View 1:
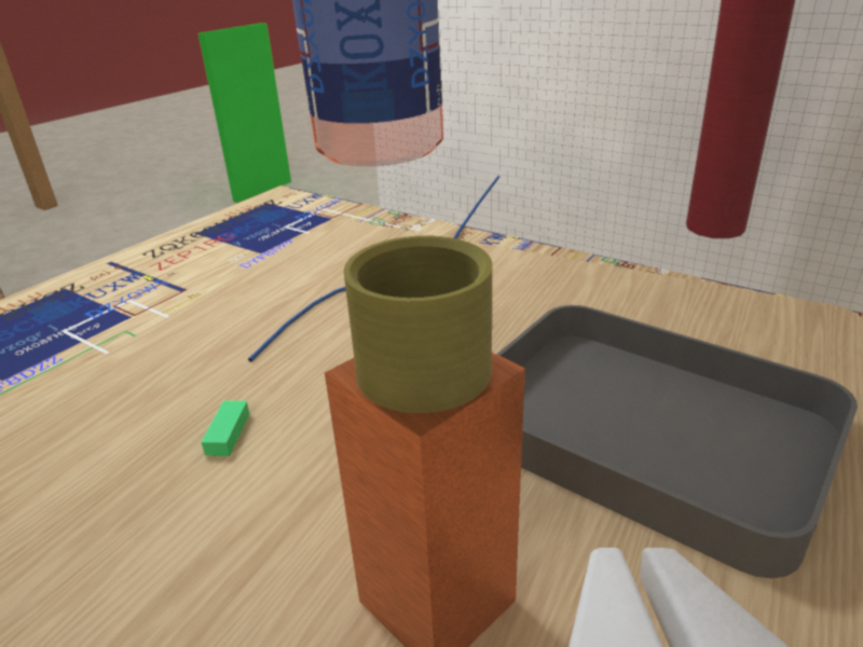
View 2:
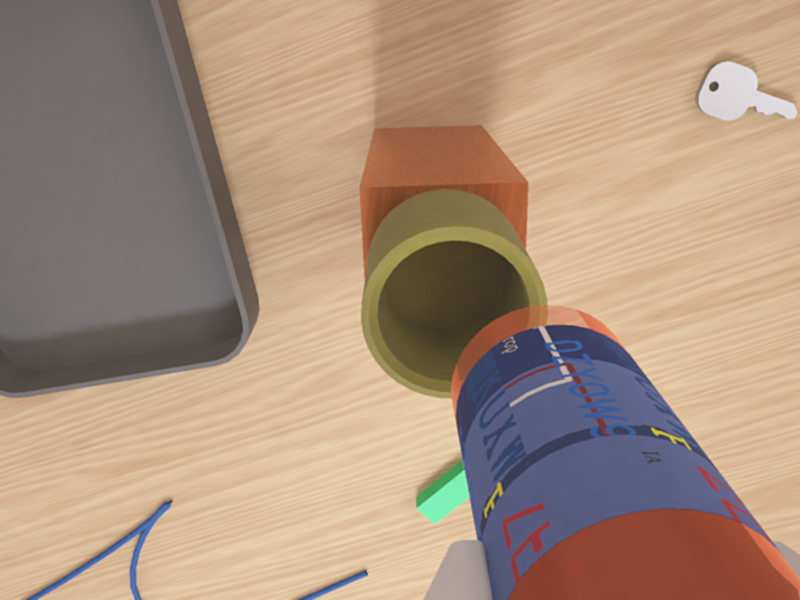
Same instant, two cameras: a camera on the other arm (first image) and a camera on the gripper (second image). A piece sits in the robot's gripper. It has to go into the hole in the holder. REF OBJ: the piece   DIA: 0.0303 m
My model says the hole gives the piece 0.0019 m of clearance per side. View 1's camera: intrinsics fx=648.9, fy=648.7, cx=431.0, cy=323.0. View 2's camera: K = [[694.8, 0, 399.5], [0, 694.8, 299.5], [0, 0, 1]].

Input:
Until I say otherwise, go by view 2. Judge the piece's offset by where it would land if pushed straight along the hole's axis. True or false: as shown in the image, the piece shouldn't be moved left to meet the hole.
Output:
False
